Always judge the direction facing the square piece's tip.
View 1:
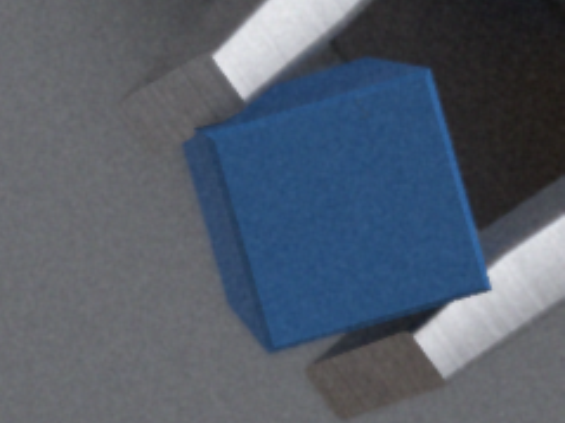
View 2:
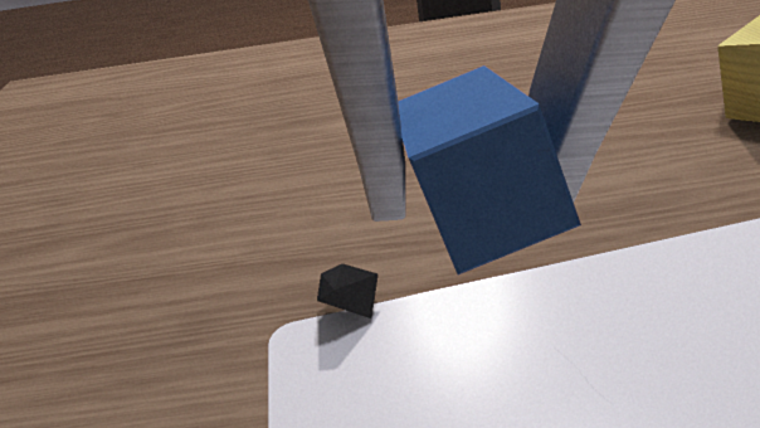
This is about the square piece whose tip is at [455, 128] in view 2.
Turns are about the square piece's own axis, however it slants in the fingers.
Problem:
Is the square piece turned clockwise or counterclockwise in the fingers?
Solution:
Clockwise
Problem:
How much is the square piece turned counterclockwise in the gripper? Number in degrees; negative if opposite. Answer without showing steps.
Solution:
-19
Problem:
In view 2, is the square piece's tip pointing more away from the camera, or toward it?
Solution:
Away
